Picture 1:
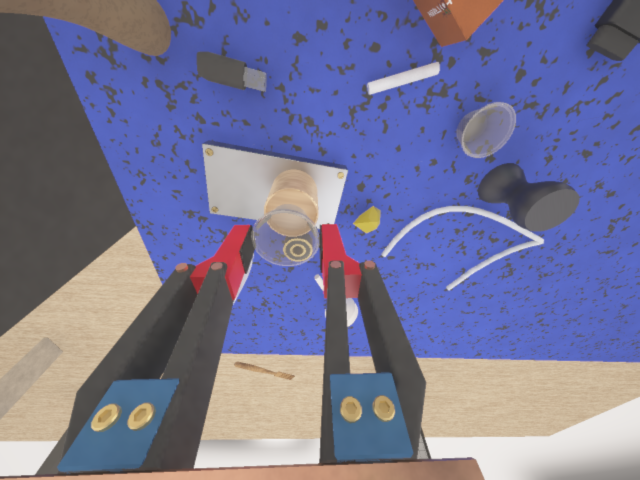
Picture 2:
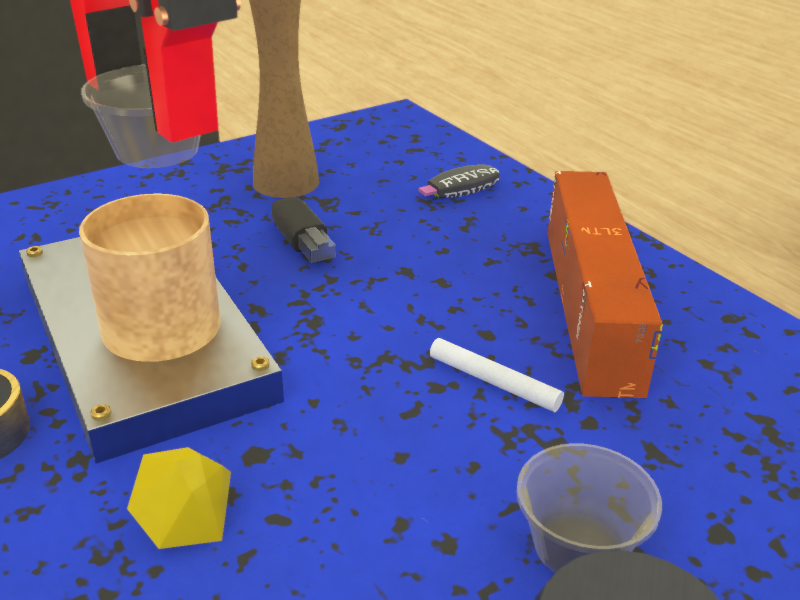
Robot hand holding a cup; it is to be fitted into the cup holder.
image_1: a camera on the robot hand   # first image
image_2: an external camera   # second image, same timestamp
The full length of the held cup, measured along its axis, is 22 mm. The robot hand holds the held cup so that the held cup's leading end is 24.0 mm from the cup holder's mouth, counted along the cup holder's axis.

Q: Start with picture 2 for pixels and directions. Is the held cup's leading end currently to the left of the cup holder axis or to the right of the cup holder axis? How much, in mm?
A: Right, 7.6 mm
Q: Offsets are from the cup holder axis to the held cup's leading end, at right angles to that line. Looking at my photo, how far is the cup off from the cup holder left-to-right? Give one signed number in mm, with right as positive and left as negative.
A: +7.6 mm
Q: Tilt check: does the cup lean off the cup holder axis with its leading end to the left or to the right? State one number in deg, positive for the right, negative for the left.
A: 0
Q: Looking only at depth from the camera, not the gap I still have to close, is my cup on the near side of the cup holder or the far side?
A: It's on the far side.
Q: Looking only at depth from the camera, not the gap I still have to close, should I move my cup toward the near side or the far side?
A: Toward the near side.
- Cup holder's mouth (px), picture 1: [291, 214]
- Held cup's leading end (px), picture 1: [289, 221]
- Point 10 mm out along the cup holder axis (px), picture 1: [290, 221]
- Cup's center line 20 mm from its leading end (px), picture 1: [286, 238]
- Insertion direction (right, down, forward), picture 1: [-0.03, -0.58, 0.81]
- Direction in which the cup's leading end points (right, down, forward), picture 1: [-0.03, -0.58, 0.81]
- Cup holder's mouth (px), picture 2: [144, 221]
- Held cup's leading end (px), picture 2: [157, 151]
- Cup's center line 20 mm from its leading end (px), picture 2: [148, 92]
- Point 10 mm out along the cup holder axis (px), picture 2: [140, 195]
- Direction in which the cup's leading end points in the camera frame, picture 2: [-0.01, 0.83, 0.56]
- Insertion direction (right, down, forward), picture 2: [-0.02, 0.83, 0.56]
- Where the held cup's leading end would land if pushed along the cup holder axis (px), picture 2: [167, 216]
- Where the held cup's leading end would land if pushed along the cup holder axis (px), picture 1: [291, 205]
